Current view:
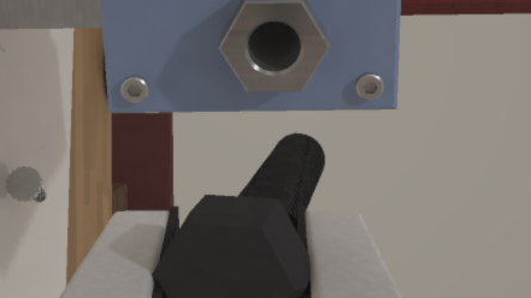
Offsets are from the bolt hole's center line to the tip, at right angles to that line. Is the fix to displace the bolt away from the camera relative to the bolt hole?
No

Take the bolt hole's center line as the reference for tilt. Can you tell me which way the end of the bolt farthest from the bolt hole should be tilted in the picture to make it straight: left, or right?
Right

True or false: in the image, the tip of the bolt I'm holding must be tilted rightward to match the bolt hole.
False

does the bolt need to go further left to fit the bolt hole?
yes

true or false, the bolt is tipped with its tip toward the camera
false
